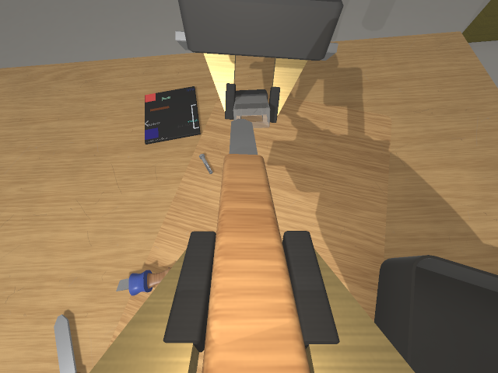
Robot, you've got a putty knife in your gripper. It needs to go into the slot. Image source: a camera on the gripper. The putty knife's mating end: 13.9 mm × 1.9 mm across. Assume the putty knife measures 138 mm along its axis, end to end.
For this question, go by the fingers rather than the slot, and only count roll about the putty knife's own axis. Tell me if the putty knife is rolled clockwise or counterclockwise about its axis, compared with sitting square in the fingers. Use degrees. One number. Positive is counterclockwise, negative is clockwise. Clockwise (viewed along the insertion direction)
-5
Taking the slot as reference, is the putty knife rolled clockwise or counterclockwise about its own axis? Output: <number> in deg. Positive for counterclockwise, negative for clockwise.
-6
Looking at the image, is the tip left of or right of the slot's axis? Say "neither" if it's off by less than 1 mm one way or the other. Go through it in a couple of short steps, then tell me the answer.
Tip at [241, 119], slot at [251, 118]
Gap along the axis ≈ 8.2 mm
Pushed straight in, it lands at [241, 115]
Its miss has a component of 10.2 px left
Scale that way ≈ 1.36 px/mm
Offset = 10.2 / 1.36 = 7.5 mm
Answer: left
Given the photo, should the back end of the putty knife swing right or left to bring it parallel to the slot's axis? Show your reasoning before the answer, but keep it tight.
Tip at [241, 119]
50 mm back along its center line: [243, 152]
If it were straight, that would be at [238, 152]
The difference has a component of 4.3 px right
At about 1.99 px/mm, that's 4.3 / 1.99 = 2.2 mm
Its back end leans asin(2.2 / 50) = 3° that way, so its tip points left
Answer: left
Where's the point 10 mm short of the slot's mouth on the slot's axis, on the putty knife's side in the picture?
[252, 123]
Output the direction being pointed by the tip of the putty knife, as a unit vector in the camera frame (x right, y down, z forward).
[-0.04, -0.61, 0.79]
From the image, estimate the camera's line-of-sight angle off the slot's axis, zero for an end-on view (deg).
18 deg
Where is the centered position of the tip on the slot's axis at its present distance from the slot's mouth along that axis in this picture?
[252, 122]
